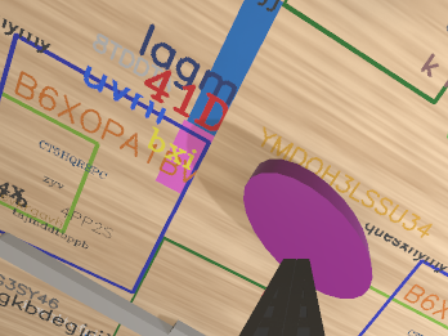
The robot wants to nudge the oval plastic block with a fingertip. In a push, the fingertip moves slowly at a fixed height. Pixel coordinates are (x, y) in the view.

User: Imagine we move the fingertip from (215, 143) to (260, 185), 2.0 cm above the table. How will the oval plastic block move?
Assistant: It slides along with almost no turn.
